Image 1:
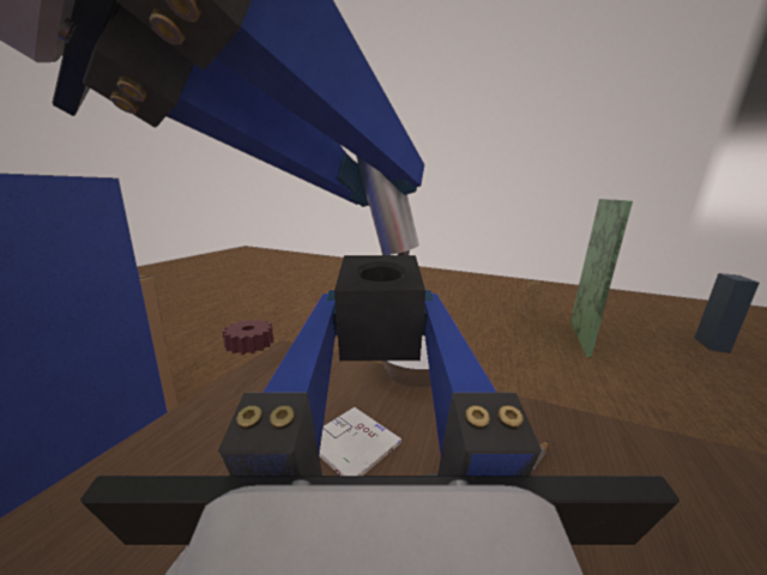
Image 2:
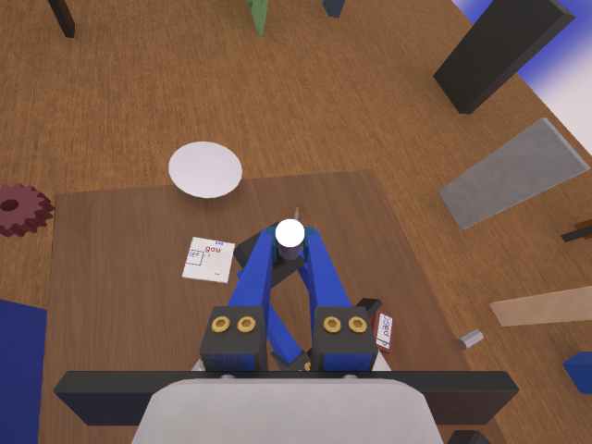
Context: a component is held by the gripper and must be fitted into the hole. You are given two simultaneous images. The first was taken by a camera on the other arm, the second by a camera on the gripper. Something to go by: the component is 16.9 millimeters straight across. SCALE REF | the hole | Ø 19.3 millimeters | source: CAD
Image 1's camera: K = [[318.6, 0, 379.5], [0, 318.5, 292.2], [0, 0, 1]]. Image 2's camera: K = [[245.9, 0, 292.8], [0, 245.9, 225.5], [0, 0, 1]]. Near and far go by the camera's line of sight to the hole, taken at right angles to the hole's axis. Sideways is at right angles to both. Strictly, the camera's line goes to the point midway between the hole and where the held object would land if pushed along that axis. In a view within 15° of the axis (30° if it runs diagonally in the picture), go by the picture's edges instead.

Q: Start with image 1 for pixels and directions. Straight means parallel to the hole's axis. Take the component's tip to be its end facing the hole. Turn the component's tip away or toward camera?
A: away

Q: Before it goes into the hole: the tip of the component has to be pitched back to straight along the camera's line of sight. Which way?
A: Away from the lens

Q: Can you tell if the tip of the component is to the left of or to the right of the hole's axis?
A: Right

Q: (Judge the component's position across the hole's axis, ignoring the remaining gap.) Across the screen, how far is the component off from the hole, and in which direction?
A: 8.8 mm to the right

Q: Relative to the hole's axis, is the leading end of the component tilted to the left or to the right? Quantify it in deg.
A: Right, 15°

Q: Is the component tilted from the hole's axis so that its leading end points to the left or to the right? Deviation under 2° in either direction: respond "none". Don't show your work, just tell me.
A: Right
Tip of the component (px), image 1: (400,249)
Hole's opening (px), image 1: (380,270)
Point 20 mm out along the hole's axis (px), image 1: (380,228)
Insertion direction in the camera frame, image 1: [0.00, 0.89, 0.46]
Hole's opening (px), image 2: (274,254)
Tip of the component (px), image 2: (289,248)
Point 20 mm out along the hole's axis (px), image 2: (282,249)
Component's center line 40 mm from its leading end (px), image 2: (290,233)
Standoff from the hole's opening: 11.4 mm
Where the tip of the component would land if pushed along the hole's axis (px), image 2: (285,251)
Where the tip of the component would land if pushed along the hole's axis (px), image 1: (399,273)

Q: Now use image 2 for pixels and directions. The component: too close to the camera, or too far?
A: Too far

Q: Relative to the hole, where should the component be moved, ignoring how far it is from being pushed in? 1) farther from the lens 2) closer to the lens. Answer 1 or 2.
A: 2
